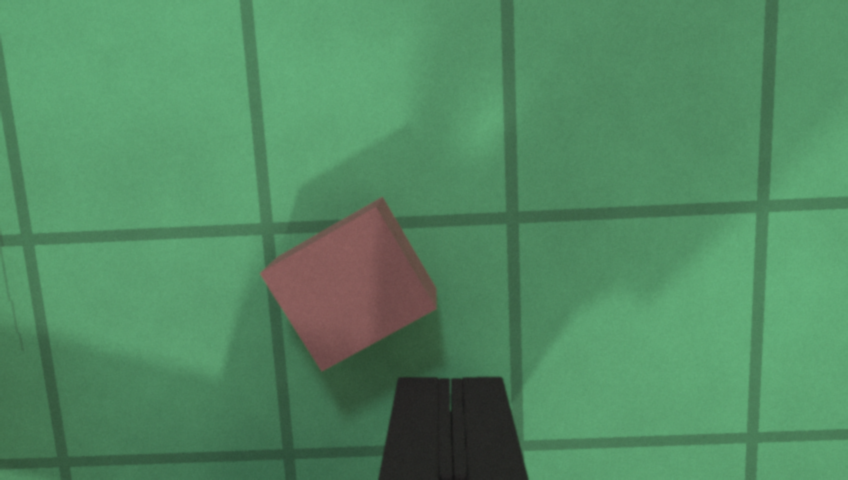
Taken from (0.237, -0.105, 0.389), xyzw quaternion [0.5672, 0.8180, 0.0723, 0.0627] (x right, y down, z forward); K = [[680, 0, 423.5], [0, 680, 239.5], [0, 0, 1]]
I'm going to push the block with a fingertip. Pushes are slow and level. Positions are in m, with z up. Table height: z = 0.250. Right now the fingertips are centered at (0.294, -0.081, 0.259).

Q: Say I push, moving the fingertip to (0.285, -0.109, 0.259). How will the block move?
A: It slides, and turns clockwise by about 30° (seen from above).
